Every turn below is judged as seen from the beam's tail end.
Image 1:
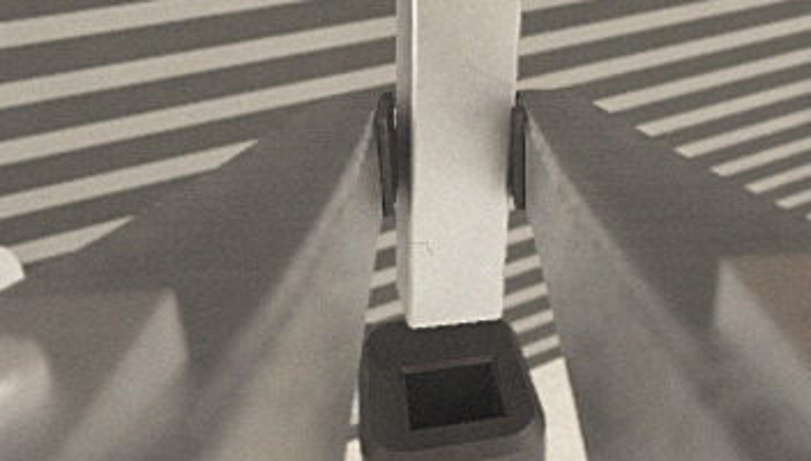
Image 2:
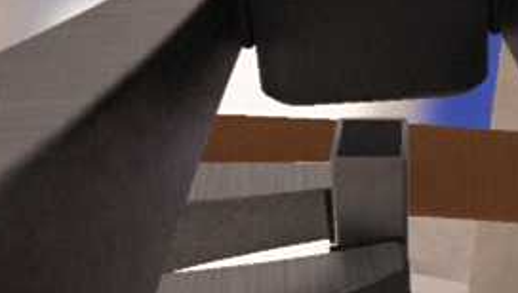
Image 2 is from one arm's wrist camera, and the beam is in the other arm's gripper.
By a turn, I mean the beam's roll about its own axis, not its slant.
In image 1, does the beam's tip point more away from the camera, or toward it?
away

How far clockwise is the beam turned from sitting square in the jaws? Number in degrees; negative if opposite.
-11
